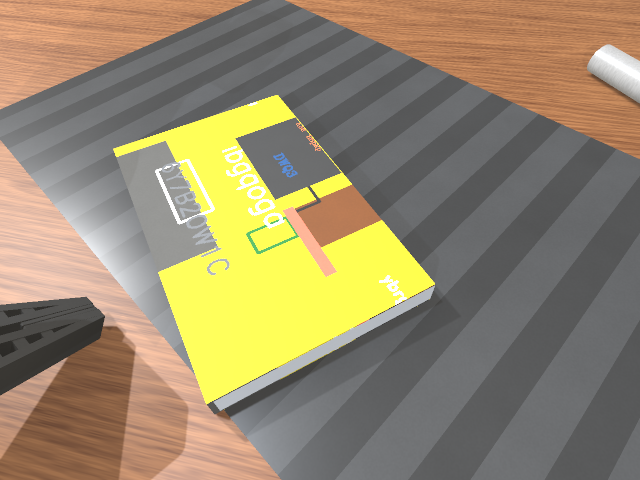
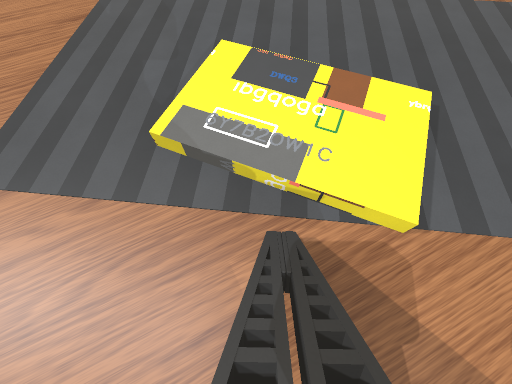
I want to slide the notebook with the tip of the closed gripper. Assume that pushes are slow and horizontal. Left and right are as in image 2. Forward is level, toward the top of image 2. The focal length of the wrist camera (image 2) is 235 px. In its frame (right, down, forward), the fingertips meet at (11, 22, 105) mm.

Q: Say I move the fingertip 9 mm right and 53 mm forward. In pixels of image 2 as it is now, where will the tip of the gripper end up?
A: (291, 144)

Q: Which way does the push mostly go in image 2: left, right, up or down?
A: up

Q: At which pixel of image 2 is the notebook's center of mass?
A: (295, 118)

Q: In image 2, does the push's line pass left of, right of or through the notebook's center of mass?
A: Through it

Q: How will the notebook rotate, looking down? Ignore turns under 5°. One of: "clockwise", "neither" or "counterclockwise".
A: neither

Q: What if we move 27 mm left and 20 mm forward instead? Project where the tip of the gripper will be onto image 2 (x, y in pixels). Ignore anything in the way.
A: (222, 200)

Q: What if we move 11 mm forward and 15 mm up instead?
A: (282, 204)

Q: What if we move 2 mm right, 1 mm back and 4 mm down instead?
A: (283, 245)
